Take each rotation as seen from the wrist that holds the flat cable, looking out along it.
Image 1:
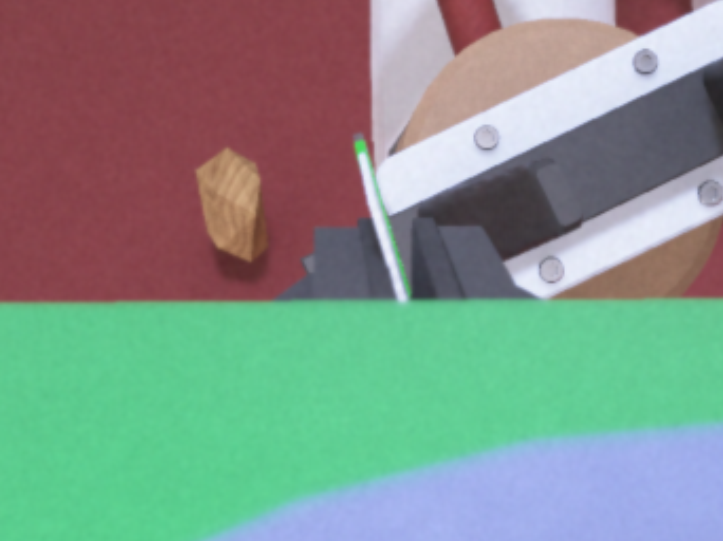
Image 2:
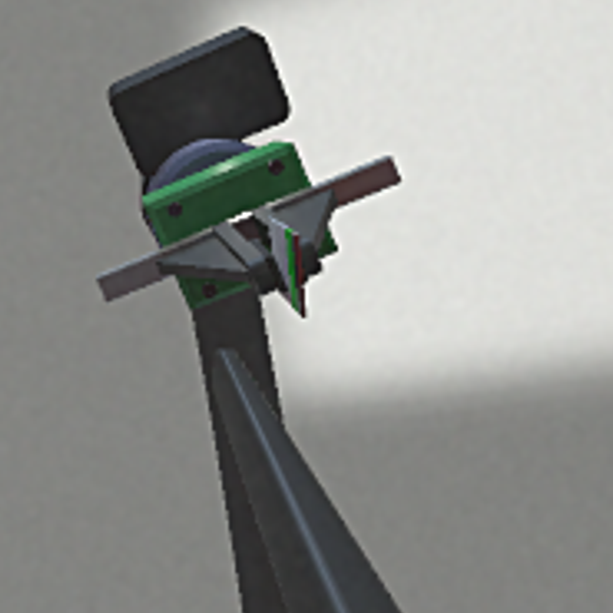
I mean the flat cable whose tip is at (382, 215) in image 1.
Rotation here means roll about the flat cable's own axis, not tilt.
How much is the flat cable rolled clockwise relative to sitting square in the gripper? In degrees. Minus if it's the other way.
-17
